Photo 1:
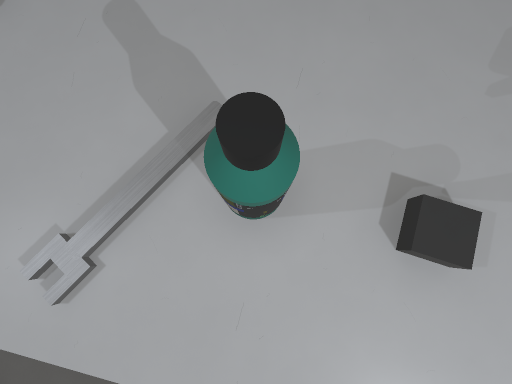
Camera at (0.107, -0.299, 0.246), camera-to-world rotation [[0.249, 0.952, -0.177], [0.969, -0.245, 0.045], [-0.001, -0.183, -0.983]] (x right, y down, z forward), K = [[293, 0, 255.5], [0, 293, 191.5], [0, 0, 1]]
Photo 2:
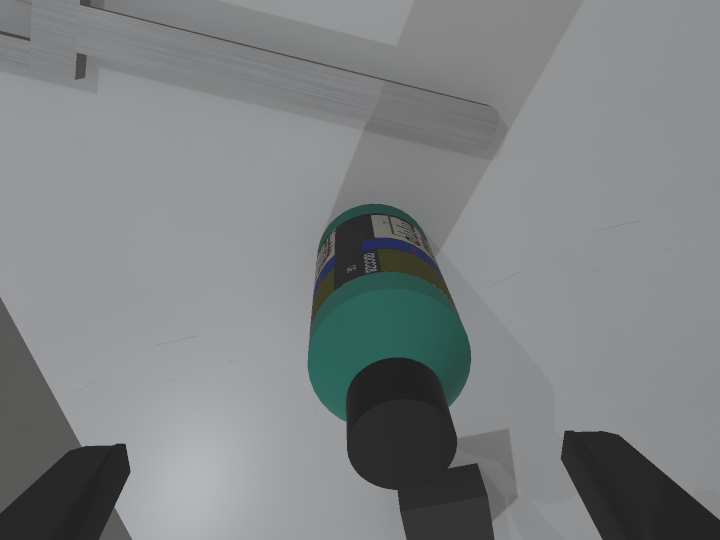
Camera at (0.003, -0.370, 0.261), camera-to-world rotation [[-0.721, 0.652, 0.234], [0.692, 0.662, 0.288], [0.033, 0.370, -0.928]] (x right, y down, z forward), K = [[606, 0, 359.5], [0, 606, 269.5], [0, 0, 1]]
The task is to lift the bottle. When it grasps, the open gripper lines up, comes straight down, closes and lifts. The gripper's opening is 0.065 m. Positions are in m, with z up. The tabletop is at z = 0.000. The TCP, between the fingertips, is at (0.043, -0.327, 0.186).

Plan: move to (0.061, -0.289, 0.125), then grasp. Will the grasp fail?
No.
